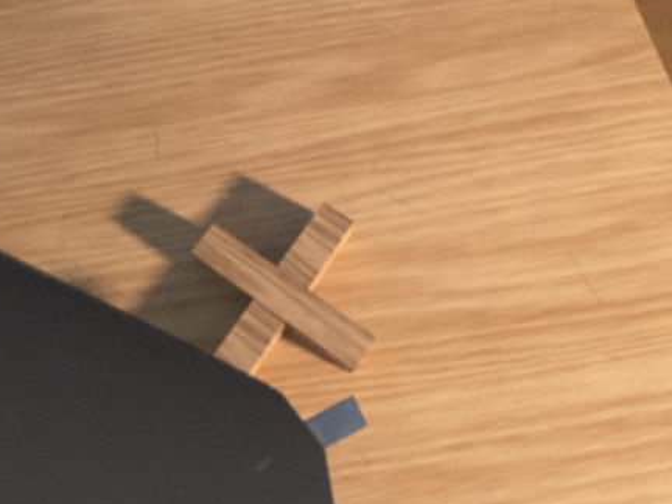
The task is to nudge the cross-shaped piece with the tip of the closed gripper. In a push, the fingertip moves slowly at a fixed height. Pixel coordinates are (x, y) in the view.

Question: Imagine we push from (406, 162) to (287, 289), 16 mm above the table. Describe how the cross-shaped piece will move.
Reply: It slides along with almost no turn.
